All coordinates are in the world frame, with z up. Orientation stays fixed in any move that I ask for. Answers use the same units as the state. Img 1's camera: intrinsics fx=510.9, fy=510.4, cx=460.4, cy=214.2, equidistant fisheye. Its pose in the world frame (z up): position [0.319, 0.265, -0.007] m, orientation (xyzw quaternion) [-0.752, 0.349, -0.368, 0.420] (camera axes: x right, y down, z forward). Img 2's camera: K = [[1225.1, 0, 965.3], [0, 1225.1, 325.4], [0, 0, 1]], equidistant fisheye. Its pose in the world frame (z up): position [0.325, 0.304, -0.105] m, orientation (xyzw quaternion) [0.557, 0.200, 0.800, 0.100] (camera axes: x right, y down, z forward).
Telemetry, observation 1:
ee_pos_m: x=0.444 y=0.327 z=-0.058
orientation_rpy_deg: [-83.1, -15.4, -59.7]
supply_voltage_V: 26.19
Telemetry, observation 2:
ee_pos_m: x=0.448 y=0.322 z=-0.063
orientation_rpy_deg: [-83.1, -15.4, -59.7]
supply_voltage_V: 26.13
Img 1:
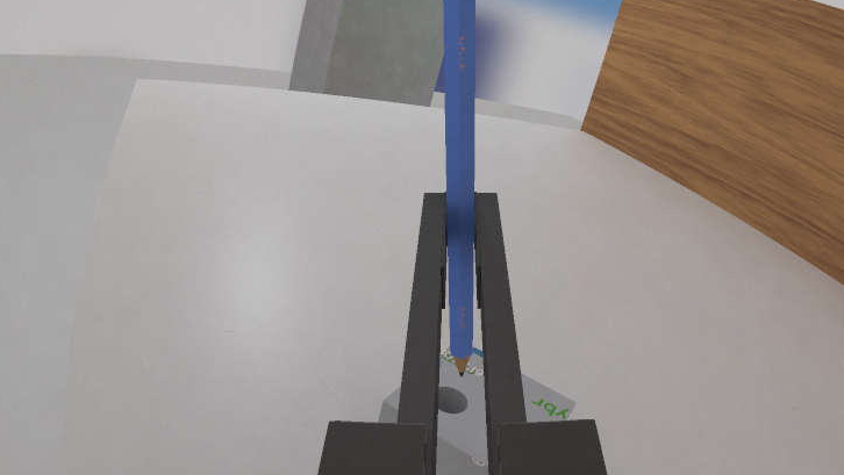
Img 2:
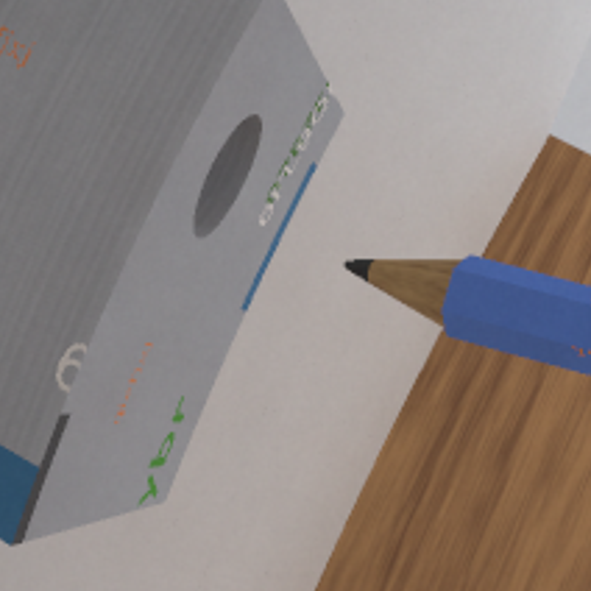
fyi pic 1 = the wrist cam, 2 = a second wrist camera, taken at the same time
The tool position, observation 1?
x=0.444 y=0.327 z=-0.058
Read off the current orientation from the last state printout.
[-83.1, -15.4, -59.7]
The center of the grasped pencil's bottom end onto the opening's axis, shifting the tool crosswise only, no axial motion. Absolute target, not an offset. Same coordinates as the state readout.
x=0.453 y=0.325 z=-0.063
